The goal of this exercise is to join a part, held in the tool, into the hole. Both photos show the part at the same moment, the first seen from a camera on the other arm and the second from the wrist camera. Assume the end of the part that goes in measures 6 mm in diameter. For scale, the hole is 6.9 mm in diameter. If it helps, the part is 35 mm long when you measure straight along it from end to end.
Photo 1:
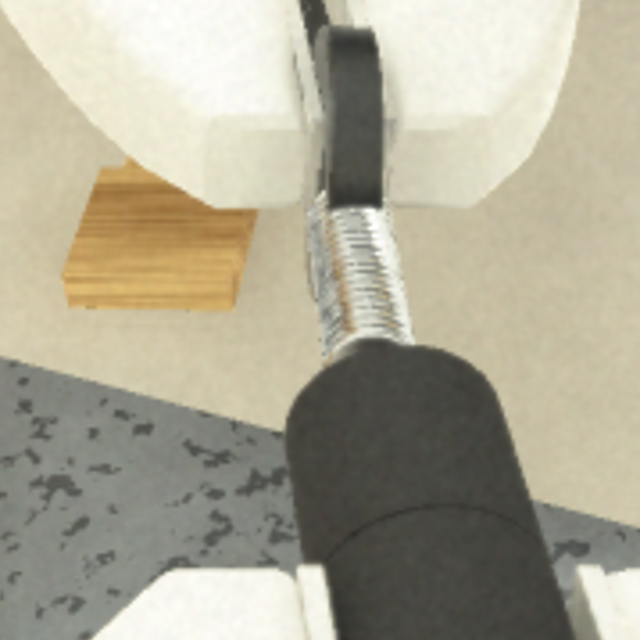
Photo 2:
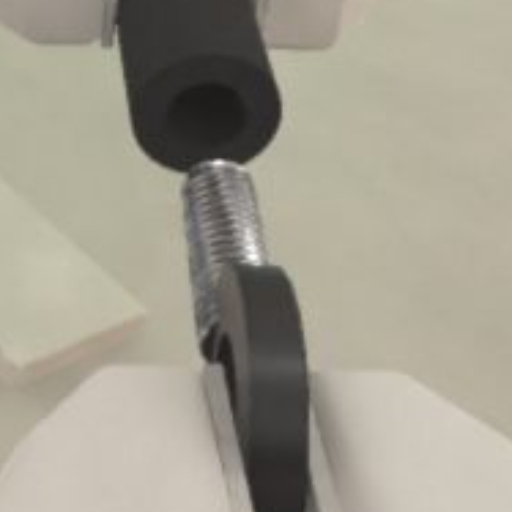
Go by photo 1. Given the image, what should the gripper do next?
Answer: Tilt the part's back end 3° left, pivoting on its leading end. Move the part 1 mm closer to the camera. Then guide it straight in.
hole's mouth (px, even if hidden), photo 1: (393, 431)
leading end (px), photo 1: (371, 371)
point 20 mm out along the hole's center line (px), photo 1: (347, 239)
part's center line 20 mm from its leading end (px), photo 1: (345, 197)
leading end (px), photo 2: (217, 187)
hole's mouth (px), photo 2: (206, 116)
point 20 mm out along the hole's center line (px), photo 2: (244, 280)
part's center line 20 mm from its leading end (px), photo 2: (244, 372)
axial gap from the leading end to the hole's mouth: 8 mm
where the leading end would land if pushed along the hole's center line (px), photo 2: (204, 130)
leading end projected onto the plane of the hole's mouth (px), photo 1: (390, 451)
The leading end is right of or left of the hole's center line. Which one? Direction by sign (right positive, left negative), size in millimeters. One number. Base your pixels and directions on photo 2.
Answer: 0
